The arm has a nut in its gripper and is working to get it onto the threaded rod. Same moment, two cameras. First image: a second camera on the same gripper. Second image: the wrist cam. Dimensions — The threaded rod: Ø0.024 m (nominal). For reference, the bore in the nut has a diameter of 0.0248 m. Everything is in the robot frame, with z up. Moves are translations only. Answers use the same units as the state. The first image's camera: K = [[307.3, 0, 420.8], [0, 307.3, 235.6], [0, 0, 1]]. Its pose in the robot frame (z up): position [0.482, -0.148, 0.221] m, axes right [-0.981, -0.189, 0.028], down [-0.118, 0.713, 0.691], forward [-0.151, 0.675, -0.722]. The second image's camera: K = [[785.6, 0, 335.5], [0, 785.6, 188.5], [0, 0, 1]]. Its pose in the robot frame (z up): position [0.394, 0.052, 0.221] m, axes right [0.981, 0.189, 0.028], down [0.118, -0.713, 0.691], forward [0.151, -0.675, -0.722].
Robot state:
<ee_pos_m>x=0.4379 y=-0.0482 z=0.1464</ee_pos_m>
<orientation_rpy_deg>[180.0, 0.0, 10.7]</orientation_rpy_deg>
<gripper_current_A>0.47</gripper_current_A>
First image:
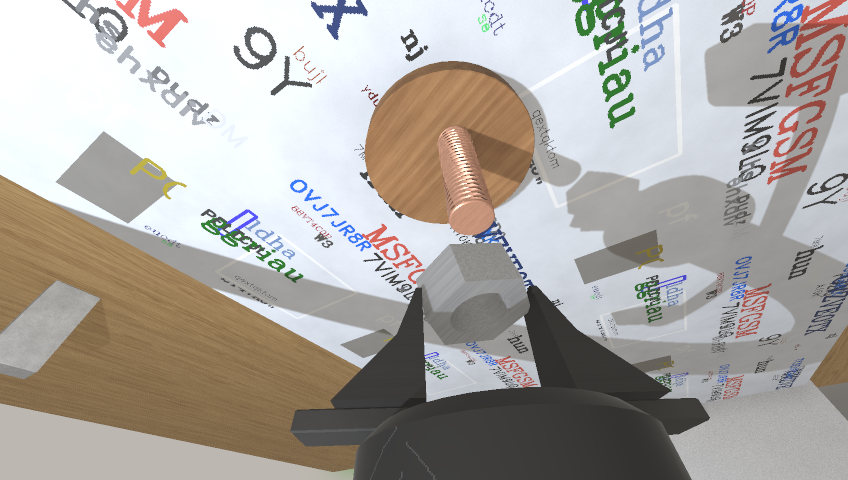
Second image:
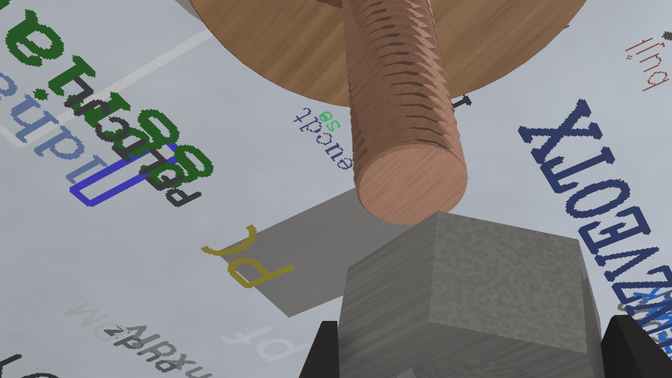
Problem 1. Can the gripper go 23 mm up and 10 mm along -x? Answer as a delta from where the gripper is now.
x=-0.0100 y=0.0000 z=0.0230
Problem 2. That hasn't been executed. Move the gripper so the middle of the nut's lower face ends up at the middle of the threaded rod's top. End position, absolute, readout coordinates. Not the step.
x=0.4318 y=-0.0549 z=0.1146
